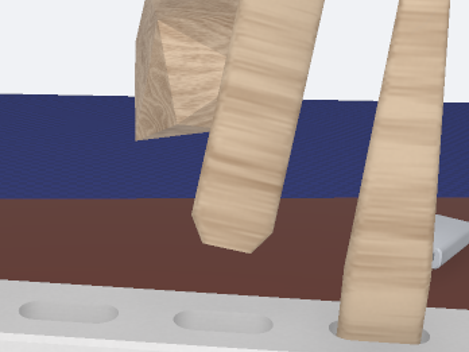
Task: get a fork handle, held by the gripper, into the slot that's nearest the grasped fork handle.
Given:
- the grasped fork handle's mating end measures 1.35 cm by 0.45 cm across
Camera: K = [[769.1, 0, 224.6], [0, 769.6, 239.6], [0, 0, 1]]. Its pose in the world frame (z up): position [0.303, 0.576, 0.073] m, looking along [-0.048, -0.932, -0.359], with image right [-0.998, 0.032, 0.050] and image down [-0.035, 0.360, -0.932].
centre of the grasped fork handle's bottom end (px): [226, 248]
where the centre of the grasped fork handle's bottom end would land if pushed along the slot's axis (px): [223, 312]

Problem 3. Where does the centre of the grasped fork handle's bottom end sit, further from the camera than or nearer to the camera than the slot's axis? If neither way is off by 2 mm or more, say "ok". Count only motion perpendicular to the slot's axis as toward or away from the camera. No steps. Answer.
further

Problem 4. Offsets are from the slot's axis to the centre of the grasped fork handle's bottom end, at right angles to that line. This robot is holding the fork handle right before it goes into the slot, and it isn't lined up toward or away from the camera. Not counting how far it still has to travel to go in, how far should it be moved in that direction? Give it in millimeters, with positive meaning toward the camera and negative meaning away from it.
+3.3 mm
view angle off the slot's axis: 63 degrees
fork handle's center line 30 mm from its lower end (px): [267, 64]

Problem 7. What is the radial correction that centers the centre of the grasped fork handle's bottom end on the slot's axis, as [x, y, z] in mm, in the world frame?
[0.1, 3.3, 0.0]

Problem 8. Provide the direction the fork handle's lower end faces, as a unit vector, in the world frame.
[0.18, 0.32, -0.93]

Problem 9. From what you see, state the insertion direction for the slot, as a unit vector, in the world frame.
[0.00, 0.00, -1.00]

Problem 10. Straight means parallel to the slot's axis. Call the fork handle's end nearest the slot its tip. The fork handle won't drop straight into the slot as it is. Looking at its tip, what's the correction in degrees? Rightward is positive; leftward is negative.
+9°

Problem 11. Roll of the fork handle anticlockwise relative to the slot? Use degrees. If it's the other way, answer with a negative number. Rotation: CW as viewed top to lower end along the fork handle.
11
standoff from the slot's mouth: 11.4 mm
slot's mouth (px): [223, 321]
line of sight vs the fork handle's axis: 88 degrees

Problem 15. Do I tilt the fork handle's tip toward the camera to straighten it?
No.

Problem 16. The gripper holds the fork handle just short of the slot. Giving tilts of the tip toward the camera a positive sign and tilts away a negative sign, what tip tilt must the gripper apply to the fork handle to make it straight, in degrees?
-20°
